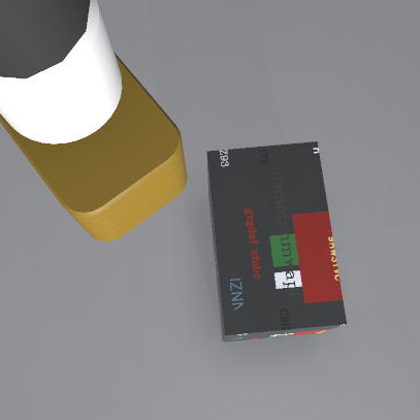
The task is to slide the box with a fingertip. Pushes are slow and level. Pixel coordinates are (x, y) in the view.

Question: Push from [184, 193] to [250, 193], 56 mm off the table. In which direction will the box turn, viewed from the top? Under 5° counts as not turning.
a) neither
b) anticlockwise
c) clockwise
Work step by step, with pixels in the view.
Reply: In the view, it goes mostly right.
The center of mass is at [266, 249]. Projected to the push's height, it's at [268, 245].
The push's line passes above the center of mass.
Pushing right, above the center of mass, turns it clockwise.
Answer: c
